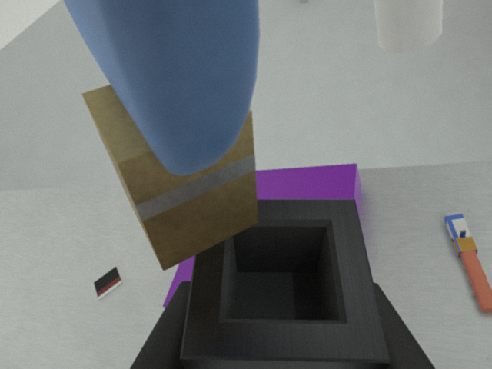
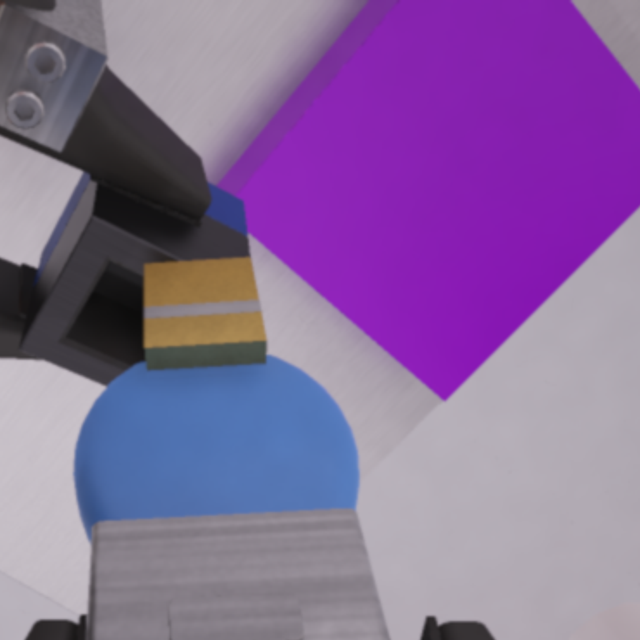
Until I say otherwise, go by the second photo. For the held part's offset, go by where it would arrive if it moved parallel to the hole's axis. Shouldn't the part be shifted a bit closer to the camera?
No

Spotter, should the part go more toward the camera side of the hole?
No

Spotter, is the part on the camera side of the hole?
Yes

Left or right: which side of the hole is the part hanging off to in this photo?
right

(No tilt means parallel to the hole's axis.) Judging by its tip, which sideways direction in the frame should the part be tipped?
Right

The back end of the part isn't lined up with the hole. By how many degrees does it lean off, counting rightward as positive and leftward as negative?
+2°

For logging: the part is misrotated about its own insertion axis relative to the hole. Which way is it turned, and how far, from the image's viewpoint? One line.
counterclockwise 32 degrees
